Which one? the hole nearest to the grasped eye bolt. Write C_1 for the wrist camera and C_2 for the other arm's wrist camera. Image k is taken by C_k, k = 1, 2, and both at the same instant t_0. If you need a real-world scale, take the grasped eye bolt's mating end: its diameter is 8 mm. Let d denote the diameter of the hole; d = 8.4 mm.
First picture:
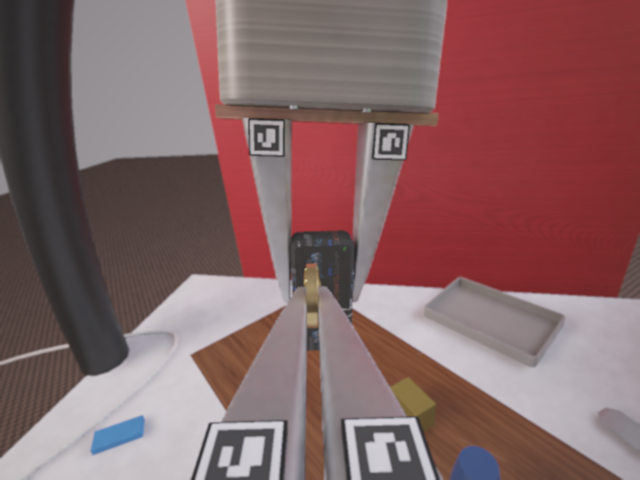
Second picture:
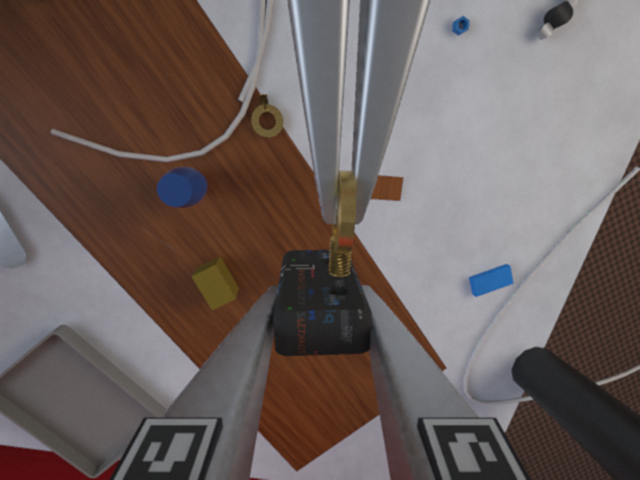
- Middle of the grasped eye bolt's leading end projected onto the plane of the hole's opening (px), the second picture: (338, 296)
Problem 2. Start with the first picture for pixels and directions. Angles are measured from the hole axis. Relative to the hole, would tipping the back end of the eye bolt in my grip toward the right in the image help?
Yes
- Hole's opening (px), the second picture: (337, 290)
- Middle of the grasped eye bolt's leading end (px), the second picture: (339, 272)
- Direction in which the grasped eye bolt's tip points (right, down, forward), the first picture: [-0.03, -0.37, 0.93]
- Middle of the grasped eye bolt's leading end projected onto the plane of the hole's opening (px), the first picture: (311, 264)
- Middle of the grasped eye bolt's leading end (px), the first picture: (311, 272)
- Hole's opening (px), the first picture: (311, 272)
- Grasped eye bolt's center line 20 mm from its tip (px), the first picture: (312, 292)
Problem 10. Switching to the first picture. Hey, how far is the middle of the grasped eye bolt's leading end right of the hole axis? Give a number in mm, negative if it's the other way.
0
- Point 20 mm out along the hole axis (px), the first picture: (312, 291)
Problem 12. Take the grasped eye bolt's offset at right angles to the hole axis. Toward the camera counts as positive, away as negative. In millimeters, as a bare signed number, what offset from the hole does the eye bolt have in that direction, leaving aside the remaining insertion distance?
5
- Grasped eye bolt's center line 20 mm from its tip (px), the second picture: (342, 219)
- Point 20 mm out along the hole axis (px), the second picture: (338, 241)
